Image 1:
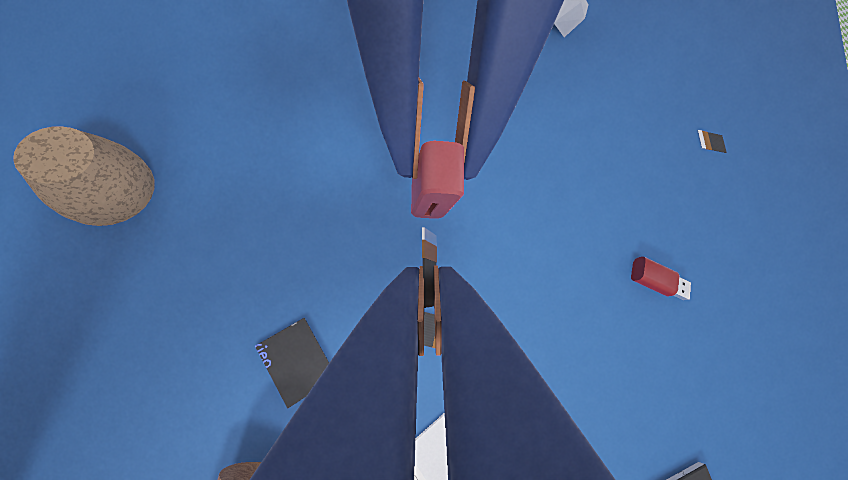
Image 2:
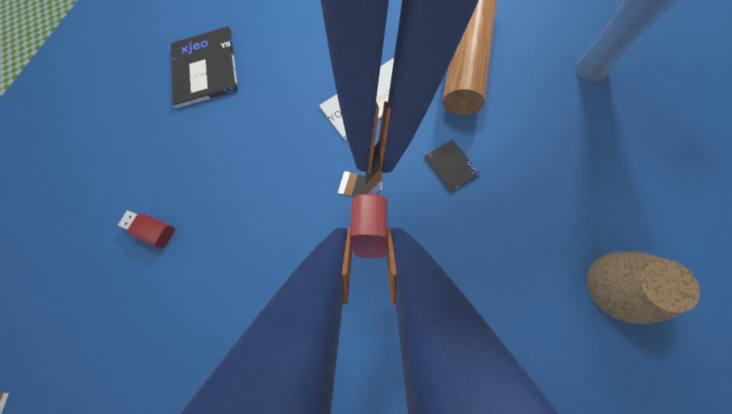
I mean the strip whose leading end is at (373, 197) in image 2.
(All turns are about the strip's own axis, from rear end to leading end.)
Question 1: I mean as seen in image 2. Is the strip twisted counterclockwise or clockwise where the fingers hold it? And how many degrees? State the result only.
Clockwise, 15.0 degrees
